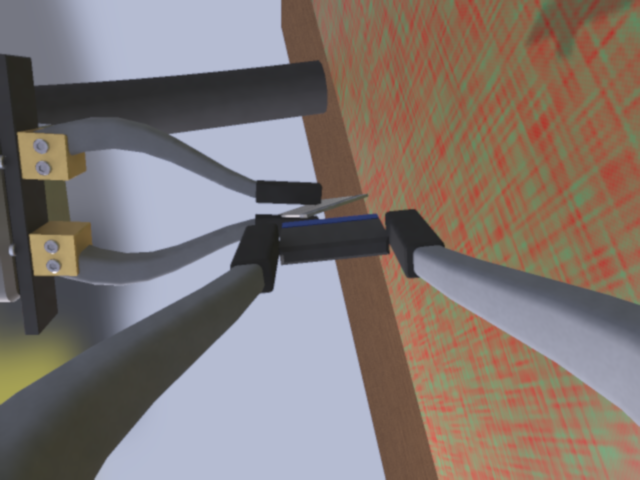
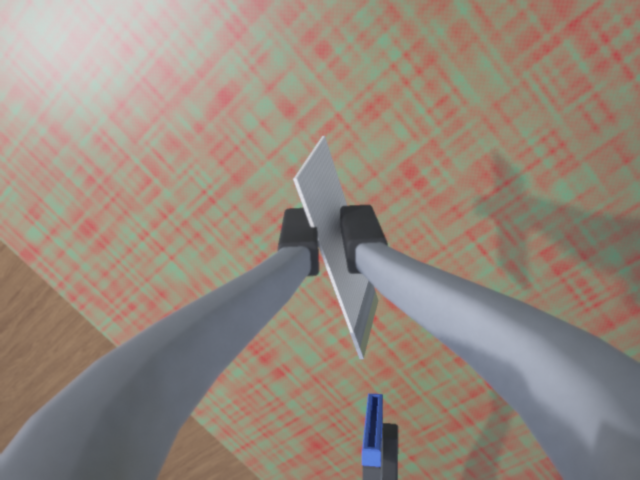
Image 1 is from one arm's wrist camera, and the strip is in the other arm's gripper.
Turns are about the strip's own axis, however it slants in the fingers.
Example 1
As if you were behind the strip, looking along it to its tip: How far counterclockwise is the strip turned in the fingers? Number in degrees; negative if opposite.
-17
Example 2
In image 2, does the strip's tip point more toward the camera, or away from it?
Away
